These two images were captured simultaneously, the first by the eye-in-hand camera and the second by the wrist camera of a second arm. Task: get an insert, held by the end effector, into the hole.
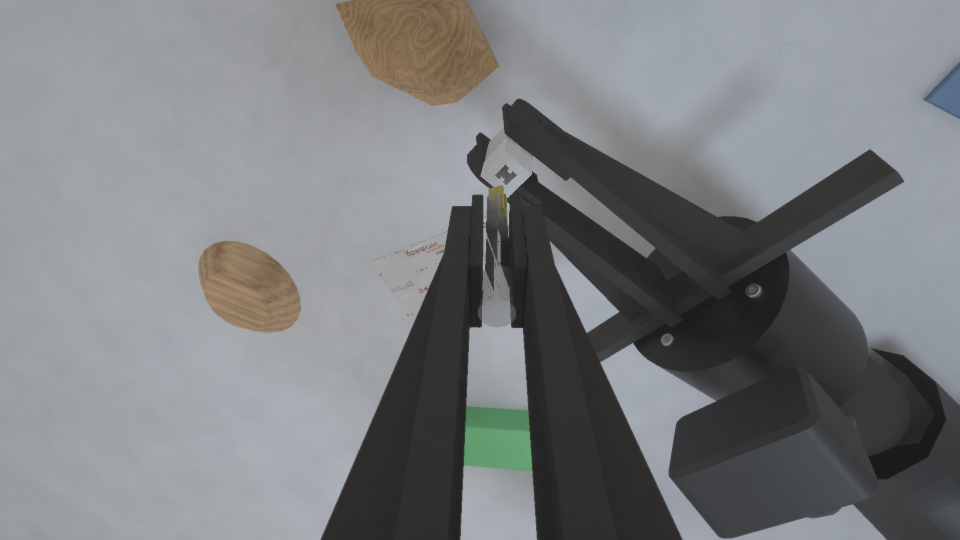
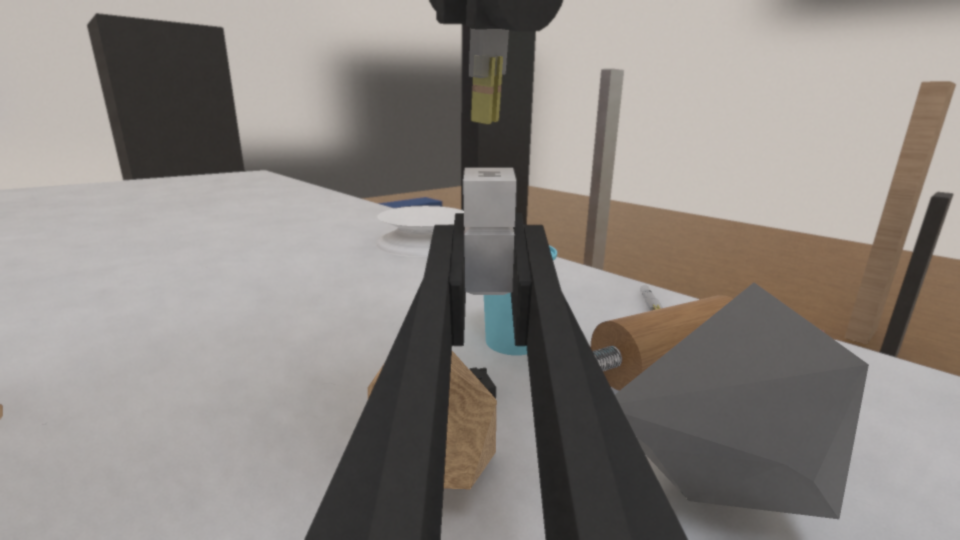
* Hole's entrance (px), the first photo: (505,175)
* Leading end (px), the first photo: (497,192)
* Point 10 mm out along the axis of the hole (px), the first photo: (502,194)
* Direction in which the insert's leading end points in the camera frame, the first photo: [0.03, -0.61, 0.79]
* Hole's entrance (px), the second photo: (489,174)
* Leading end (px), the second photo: (484,121)
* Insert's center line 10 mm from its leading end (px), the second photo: (488,60)
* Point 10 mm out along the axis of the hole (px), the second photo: (489,118)
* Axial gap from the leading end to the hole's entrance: 9 mm
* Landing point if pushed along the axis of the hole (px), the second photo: (484,172)
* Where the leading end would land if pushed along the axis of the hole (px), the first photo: (500,175)

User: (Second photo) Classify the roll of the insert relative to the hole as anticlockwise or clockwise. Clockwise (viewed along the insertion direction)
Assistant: Clockwise

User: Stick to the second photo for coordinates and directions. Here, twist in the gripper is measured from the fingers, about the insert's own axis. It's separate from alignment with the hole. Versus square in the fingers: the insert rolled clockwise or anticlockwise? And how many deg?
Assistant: 18° anticlockwise

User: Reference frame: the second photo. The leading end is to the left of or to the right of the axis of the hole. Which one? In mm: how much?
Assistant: 1 mm left

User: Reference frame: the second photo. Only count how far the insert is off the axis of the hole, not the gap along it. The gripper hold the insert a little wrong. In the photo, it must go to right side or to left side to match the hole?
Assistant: Right side

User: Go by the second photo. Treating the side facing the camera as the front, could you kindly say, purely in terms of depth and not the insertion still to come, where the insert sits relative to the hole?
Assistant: Behind it

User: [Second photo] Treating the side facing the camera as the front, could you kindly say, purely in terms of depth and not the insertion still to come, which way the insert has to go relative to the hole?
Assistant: Toward the front

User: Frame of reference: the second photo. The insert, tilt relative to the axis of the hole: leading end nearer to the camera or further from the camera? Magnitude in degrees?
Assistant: 3° further

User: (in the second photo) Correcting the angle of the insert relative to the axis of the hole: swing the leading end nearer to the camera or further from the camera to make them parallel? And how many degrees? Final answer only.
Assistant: 3° nearer

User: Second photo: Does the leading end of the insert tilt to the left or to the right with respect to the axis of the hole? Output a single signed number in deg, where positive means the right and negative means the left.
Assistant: -3

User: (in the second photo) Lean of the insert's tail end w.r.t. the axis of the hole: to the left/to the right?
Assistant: Right

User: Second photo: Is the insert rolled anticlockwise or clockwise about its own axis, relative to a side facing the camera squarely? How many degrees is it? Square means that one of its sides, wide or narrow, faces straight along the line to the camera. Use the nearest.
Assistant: 31° clockwise
